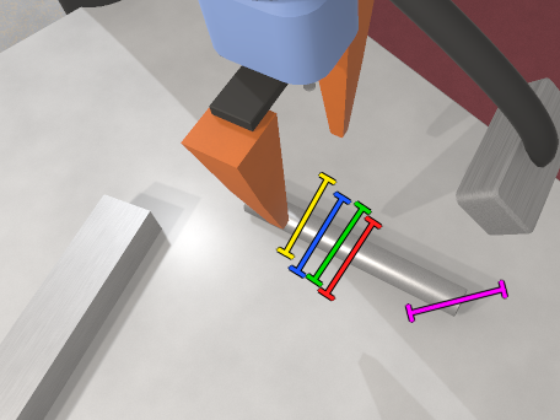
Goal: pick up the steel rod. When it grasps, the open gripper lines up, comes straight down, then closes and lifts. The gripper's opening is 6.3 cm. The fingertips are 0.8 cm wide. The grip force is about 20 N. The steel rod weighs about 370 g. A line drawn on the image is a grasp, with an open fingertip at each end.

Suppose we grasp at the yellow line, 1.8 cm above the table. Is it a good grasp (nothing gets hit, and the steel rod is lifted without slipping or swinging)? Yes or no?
No
